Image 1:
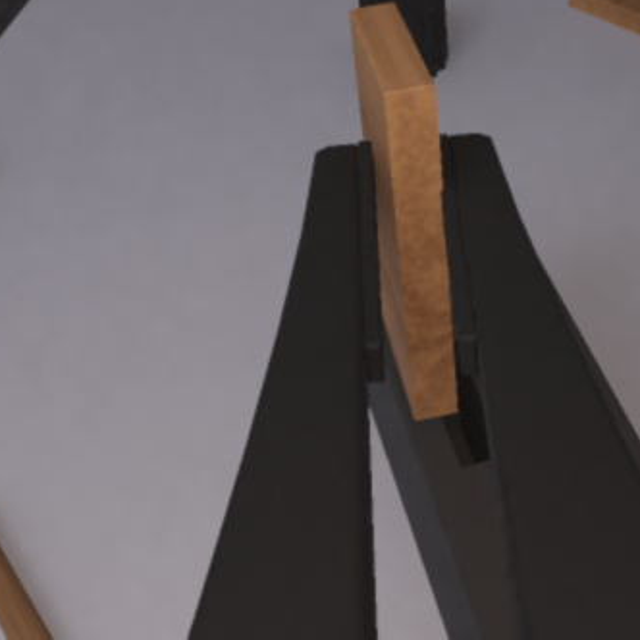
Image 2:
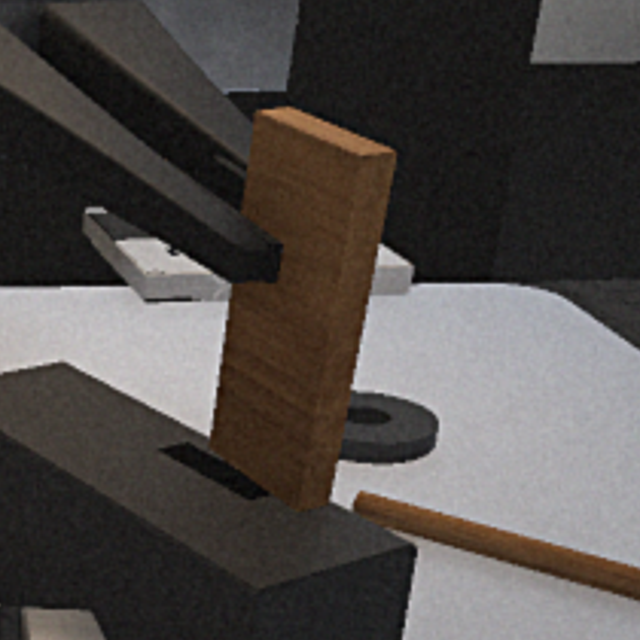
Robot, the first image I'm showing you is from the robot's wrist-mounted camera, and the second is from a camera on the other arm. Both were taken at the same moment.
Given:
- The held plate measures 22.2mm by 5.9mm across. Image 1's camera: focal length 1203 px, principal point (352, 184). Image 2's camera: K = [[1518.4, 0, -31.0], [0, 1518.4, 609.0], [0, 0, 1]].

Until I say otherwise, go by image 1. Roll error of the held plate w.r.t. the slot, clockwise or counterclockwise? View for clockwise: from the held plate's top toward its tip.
Clockwise
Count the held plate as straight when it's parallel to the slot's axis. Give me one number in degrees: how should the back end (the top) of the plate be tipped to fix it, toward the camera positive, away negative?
+5°
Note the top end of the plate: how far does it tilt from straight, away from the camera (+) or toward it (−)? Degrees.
5°
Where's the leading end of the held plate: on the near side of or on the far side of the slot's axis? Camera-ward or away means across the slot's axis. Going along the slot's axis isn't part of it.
Far side
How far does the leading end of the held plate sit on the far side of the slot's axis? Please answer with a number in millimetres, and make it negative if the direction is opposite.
6.3
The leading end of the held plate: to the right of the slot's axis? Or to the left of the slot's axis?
Left
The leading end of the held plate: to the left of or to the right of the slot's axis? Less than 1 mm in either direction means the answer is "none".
Left
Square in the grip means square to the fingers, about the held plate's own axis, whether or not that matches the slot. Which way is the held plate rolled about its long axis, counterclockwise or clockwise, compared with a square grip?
Counterclockwise
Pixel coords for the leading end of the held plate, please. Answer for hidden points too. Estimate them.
(418, 363)
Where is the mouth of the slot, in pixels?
(457, 399)
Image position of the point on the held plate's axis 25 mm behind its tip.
(405, 224)
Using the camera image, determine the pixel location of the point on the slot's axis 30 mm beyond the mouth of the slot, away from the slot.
(447, 241)
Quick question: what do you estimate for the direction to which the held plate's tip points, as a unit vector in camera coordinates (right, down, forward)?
[0.10, 0.82, 0.57]
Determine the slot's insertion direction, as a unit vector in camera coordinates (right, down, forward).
[0.10, 0.77, 0.63]
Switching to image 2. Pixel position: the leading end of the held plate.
(267, 476)
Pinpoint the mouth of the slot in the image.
(217, 470)
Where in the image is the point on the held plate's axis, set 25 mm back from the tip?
(292, 320)
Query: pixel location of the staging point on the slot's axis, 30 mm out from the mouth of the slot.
(236, 279)
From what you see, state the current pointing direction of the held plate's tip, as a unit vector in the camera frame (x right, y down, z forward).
[-0.04, 0.84, 0.55]
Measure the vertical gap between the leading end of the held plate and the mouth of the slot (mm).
1.0 mm
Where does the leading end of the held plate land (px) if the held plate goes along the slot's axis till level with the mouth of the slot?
(266, 482)
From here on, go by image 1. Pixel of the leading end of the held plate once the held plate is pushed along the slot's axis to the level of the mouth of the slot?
(418, 368)
